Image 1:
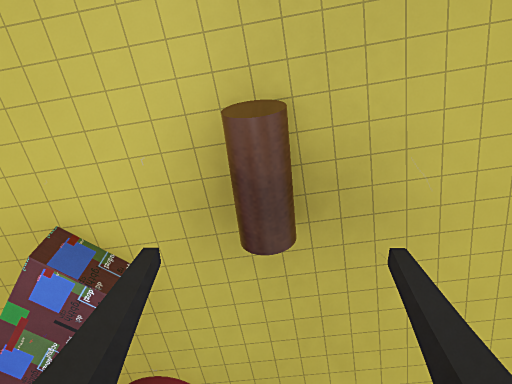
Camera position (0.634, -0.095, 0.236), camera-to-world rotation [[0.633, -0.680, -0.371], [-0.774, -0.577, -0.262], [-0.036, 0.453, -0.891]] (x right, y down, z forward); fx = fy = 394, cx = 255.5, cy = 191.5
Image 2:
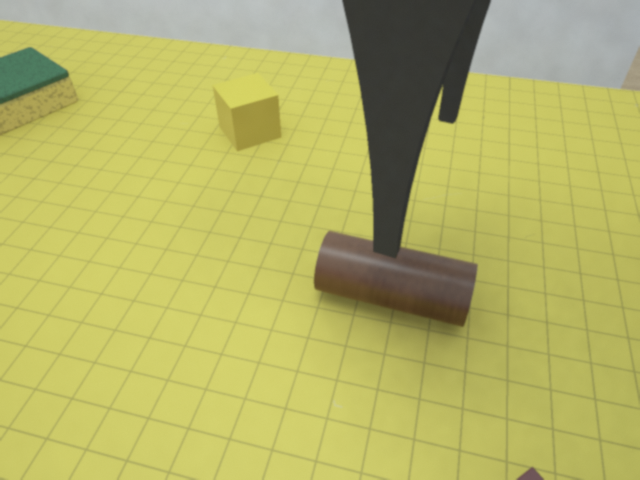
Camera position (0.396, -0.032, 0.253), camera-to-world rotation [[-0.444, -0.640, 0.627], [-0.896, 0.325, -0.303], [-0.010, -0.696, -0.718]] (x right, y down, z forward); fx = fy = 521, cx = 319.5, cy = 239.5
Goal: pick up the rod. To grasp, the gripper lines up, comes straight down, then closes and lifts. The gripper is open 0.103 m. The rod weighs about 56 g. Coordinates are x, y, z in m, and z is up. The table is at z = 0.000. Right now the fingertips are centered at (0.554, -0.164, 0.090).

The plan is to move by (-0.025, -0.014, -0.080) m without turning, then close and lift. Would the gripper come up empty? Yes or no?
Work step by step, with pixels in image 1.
Open fingertips: (187, 218) and (342, 218)
Their height above the table: 0.010 m
Way in: clear.
The fingers overlap it by 0.027 m from their tips.
Width at the pads: 0.037 m
Once gripped, the pads press on it head-on.
Weight: about 56 g
Center of mass: (261, 178), 0.034 m horizontally from the middle of where it's gripped
The pads can hold that.
Answer: No
